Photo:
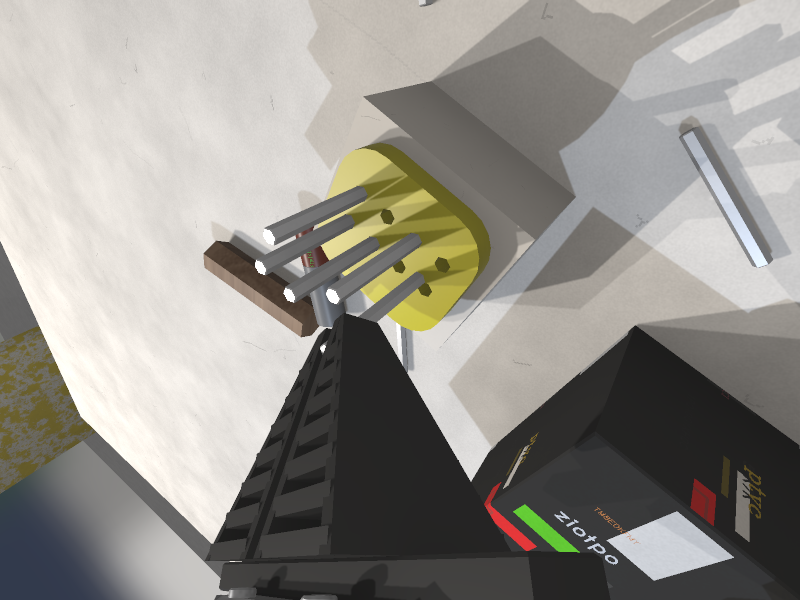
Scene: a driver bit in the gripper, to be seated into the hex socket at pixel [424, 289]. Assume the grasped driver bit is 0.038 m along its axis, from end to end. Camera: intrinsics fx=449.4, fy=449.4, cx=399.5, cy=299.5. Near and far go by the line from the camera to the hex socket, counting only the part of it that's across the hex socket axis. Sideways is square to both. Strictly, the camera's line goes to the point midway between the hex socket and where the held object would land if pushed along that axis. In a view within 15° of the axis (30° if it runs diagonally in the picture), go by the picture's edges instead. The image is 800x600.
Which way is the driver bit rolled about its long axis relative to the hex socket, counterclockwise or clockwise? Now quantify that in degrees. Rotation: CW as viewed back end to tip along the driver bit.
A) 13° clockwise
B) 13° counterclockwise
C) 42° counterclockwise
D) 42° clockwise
A
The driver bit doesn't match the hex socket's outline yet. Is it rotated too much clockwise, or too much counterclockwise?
It's rotated too much clockwise.
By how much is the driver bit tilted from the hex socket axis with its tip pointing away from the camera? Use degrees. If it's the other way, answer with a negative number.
0
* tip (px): (418, 278)
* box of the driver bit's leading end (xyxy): [412, 271, 425, 285]
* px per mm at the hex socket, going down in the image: 3.6
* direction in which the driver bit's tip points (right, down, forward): [0.55, -0.45, 0.70]
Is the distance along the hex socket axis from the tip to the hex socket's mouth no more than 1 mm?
yes
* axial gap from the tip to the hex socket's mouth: 0.1 mm
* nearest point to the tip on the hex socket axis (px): (424, 289)
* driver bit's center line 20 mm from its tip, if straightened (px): (376, 312)
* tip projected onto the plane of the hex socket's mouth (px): (419, 278)
